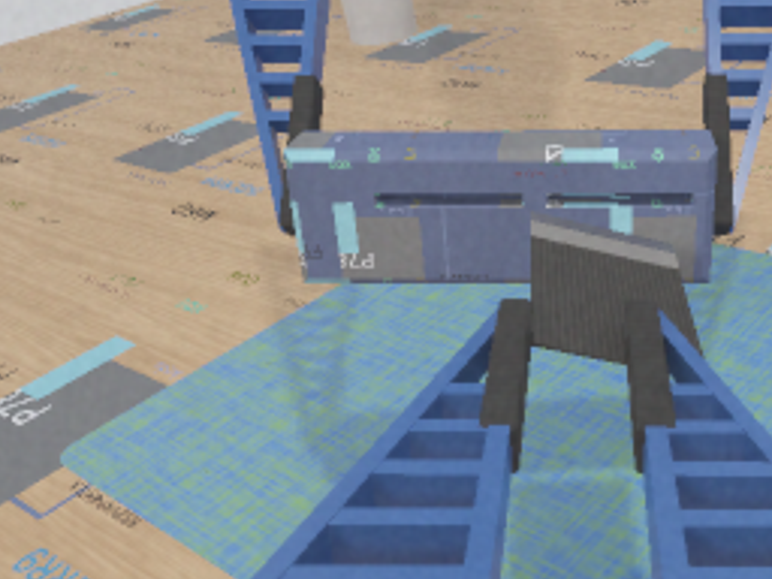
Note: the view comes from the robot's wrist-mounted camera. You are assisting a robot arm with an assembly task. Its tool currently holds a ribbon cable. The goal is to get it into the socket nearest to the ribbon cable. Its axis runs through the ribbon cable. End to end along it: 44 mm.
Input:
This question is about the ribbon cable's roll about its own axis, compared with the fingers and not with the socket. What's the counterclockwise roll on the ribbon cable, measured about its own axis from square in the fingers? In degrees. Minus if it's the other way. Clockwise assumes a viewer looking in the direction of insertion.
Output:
-15
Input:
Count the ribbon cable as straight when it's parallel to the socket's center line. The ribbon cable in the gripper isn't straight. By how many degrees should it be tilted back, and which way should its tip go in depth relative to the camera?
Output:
5°, tip away from the camera
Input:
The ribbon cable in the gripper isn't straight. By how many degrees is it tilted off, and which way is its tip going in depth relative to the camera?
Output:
5°, tip toward the camera
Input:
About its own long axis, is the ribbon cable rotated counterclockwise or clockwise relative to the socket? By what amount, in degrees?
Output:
16° clockwise
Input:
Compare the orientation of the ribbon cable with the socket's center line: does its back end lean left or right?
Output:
right
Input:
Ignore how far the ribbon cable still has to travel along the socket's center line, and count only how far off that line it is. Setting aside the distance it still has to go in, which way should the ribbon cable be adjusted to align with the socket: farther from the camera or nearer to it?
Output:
Nearer
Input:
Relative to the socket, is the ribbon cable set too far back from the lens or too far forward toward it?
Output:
Too far back from the lens, 1.9 mm.
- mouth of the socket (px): [619, 200]
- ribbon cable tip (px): [602, 230]
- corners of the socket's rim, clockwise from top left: [546, 194], [693, 194], [692, 205], [546, 205]
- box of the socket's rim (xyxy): [546, 194, 693, 205]
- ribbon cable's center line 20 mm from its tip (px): [609, 282]
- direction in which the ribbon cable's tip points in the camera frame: [-0.06, -0.52, 0.85]
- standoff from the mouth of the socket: 11.4 mm
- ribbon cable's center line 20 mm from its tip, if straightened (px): [602, 272]
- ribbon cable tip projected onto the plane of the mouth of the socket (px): [602, 209]
